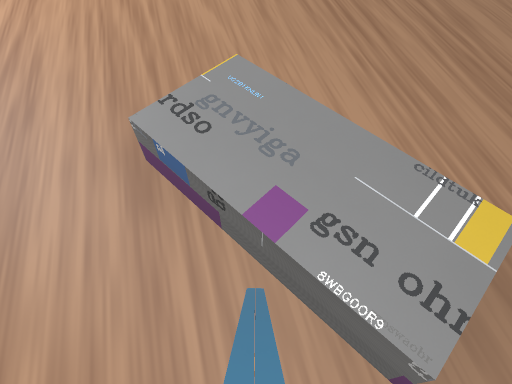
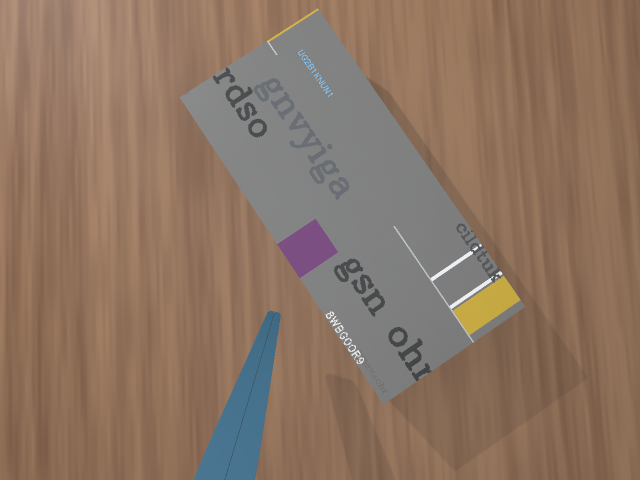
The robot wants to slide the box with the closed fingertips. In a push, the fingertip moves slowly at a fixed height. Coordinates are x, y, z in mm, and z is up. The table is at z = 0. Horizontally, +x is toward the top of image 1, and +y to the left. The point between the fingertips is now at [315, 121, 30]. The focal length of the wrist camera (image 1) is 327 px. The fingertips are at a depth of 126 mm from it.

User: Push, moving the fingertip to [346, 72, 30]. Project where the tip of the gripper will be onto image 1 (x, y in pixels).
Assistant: [367, 225]

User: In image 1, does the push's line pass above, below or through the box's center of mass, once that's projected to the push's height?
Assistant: Below it

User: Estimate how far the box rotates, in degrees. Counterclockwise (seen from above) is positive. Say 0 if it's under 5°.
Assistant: 22

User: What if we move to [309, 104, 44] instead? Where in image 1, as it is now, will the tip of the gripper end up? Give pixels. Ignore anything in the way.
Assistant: [306, 303]
